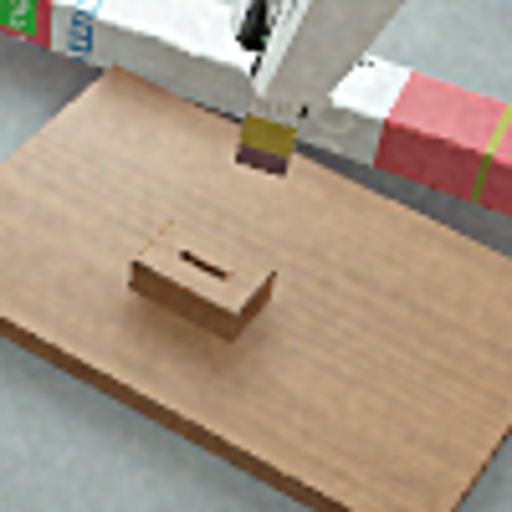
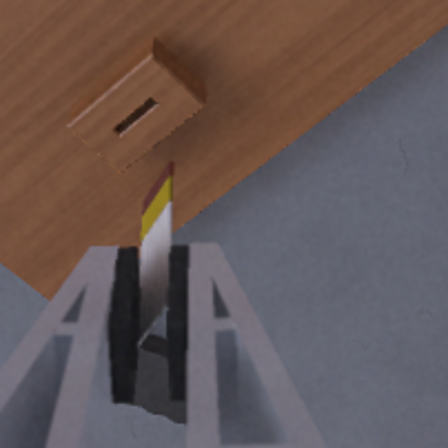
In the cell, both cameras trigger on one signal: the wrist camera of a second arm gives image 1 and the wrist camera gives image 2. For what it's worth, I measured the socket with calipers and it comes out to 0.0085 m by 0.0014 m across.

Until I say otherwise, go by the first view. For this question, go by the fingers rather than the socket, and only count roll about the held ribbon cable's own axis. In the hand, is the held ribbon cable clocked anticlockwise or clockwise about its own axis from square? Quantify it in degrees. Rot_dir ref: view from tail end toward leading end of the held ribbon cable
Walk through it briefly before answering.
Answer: Across its leading end, its midline runs from [235, 161] to [285, 176]
Square in the fingers, that would run from [235, 171] to [284, 166]
So it's rolled about 32° clockwise
So: clockwise, 32 degrees
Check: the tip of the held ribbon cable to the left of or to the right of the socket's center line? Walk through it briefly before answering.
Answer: Leading end at [260, 169], socket at [204, 265]
Gap along the axis ≈ 25.0 mm
Pushed straight in, it lands at [238, 286]
Its miss has a component of 37.4 px to the right
Scale that way ≈ 6.32 px/mm
Offset = 37.4 / 6.32 = 5.9 mm
So: right
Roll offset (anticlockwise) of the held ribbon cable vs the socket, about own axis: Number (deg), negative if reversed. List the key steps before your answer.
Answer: Across its leading end, its midline runs from [235, 161] to [285, 176]
Matched to the socket, that would run from [238, 157] to [282, 181]
So it's rolled about 16° anticlockwise
So: 16
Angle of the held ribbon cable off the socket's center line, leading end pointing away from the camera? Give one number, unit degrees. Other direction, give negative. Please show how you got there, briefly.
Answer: Leading end at [260, 169]
10 mm back along its center line: [271, 119]
If it were straight, that would be at [269, 117]
The difference has a component of 1.6 px nearer to the camera
At about 4.46 px/mm, that's 1.6 / 4.46 = 0.4 mm
Its tail end leans asin(0.4 / 10) = 2° that way, so its leading end points further from the camera
So: 2
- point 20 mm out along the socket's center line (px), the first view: [219, 172]
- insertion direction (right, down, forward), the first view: [-0.11, 0.69, 0.71]
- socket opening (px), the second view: [135, 117]
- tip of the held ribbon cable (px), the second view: [158, 181]
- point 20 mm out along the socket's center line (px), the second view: [124, 186]
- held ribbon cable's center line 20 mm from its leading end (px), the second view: [155, 268]
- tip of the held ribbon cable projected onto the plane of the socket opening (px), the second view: [168, 94]
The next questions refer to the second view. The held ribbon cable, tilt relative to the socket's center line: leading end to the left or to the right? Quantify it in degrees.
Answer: left, 2 degrees
